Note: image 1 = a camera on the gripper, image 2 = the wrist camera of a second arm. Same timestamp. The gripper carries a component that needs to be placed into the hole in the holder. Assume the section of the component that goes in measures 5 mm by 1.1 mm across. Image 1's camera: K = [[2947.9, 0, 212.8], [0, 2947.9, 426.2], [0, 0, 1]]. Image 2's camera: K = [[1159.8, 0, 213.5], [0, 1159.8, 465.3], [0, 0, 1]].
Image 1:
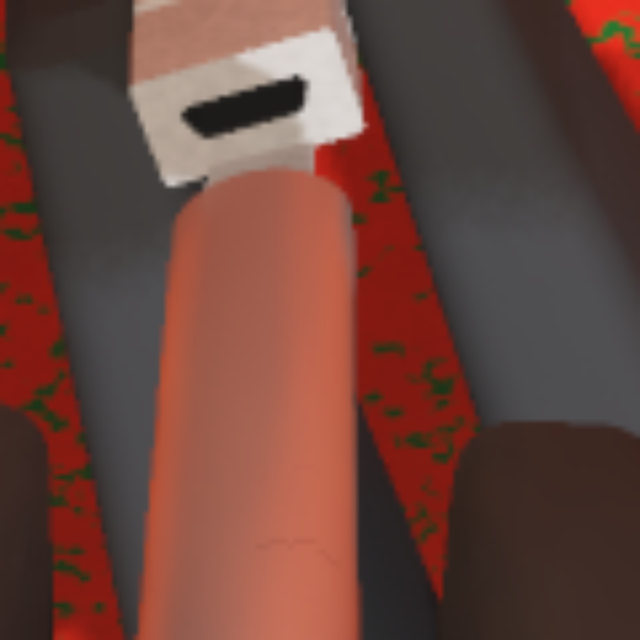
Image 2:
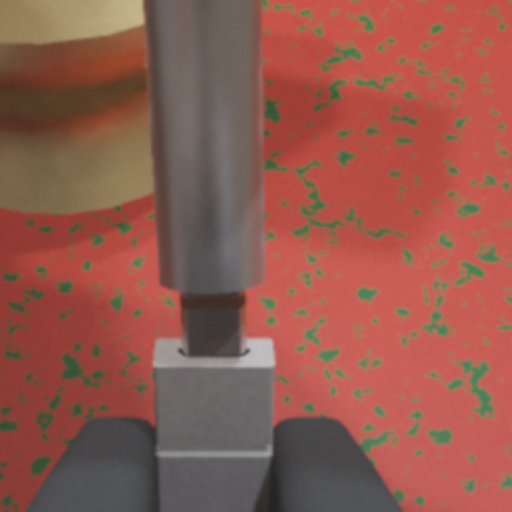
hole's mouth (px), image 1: x=247, y=108
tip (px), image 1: x=264, y=161
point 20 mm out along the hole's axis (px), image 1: x=255, y=353
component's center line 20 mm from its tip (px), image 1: x=255, y=408
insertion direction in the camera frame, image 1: [-0.01, -0.57, 0.82]
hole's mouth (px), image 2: x=214, y=352
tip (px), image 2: x=214, y=353
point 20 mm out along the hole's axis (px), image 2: x=214, y=95
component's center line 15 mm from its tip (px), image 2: x=207, y=159
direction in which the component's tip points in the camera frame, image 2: [0.03, 0.88, 0.47]
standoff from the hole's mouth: 0.9 mm
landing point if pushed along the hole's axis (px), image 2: x=214, y=364
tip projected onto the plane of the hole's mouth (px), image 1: x=263, y=151

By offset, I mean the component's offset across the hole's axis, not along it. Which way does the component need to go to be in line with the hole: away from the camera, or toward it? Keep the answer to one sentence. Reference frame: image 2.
It needs to go away from the camera.

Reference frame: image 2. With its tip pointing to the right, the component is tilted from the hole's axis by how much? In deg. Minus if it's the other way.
2

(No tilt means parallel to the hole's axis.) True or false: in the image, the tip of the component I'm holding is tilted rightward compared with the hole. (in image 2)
True

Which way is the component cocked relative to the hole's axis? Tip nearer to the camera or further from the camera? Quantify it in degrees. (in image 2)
nearer, 1°

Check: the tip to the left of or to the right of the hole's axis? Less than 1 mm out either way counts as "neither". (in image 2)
neither

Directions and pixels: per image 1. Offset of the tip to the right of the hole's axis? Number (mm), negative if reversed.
0.7

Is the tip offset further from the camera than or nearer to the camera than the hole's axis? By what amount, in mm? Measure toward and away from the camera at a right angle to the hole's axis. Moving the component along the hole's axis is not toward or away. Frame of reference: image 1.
further, 2.2 mm
